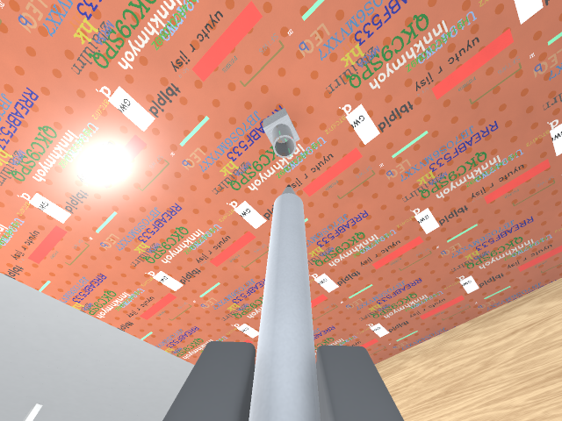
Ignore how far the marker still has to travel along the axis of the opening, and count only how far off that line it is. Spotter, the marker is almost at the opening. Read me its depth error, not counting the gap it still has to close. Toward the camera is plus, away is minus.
-3.3 mm
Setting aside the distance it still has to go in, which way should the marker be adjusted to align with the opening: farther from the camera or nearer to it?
Nearer
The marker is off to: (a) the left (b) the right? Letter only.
a
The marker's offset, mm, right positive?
-2.7 mm
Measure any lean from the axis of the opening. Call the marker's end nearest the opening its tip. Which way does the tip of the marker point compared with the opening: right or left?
Right
